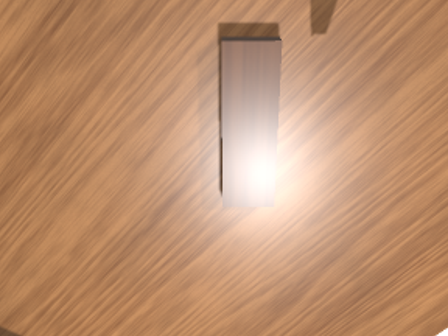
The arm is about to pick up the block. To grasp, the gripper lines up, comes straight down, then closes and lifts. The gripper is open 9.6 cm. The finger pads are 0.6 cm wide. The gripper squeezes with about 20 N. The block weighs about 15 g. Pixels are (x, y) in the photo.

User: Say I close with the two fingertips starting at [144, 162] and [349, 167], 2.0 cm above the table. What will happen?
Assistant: The fingers miss it, and close on air.
